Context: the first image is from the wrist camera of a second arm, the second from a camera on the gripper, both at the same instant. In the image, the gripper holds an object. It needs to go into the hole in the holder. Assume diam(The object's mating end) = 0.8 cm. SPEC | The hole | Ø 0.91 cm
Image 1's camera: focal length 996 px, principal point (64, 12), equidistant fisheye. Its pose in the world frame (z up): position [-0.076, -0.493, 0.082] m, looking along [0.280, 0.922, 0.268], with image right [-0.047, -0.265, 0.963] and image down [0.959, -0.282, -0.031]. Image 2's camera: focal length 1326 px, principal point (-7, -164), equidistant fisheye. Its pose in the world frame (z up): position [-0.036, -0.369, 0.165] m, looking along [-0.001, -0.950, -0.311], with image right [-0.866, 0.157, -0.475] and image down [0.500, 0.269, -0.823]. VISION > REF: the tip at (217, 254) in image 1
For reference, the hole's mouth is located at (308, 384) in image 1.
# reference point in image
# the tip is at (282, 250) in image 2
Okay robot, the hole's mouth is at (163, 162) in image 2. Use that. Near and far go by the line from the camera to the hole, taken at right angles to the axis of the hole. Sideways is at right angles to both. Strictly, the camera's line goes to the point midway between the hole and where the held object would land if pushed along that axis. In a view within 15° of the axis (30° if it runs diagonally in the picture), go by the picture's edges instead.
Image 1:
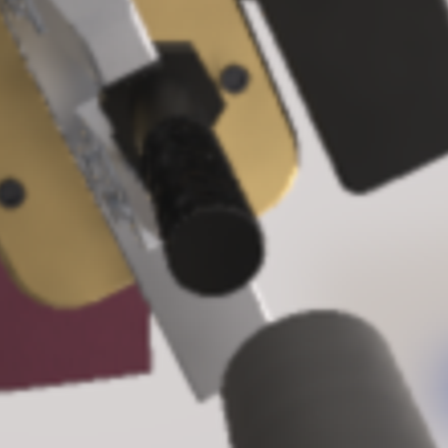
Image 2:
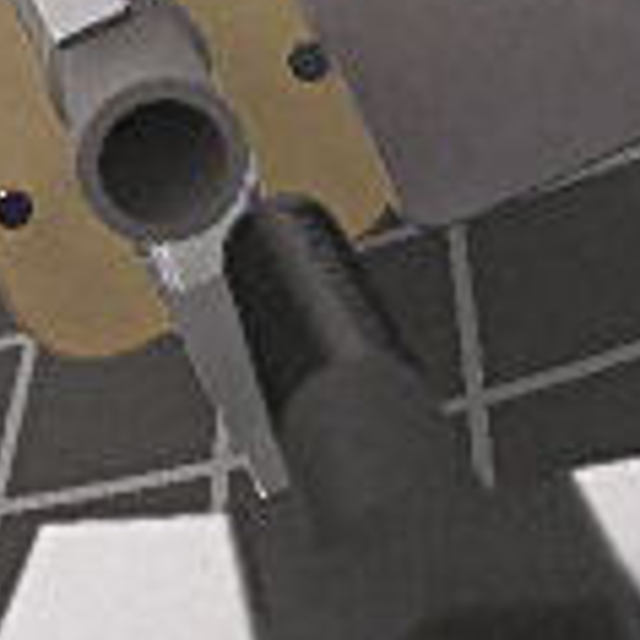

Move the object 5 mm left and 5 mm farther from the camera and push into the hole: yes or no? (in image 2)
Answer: No. That move goes the wrong way. Swing the object's rear end 2 degrees right and 2 degrees closer to the camera, pivoting on its tip. Shift the object 5 mm left and 5 mm closer to the camera. Then slide it straight in.
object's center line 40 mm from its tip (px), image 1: (161, 100)
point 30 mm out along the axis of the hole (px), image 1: (246, 200)
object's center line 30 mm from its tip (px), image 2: (397, 518)
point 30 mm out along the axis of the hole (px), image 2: (229, 334)
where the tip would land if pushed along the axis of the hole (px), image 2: (252, 197)
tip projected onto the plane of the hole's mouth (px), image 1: (236, 332)
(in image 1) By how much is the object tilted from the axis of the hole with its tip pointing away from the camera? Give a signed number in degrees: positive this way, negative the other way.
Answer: -2
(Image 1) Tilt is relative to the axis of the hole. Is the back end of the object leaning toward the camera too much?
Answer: No
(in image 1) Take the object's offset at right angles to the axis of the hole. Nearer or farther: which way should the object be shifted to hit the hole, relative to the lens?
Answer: Farther
